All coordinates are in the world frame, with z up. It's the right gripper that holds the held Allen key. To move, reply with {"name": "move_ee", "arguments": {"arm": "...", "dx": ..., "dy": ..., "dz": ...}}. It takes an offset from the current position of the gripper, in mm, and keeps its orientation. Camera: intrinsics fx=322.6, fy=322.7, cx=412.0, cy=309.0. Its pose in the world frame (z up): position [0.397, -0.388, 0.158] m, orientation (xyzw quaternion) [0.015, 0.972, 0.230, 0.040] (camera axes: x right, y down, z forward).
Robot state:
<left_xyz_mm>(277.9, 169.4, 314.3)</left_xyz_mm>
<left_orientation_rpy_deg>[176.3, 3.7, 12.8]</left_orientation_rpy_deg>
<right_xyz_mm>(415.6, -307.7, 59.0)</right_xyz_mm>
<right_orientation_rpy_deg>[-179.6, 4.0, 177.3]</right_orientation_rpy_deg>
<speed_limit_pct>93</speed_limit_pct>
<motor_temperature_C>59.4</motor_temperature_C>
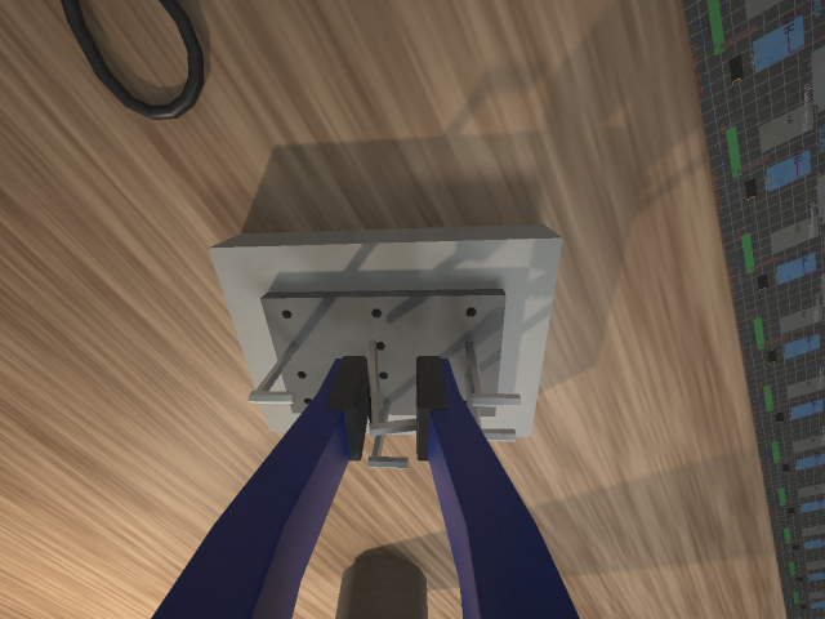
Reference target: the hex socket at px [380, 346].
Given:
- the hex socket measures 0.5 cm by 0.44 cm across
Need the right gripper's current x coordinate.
415.6
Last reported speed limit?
93%
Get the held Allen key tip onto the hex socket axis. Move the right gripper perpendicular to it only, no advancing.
{"name": "move_ee", "arguments": {"arm": "right", "dx": -2.6, "dy": 6.0, "dz": 0.0}}
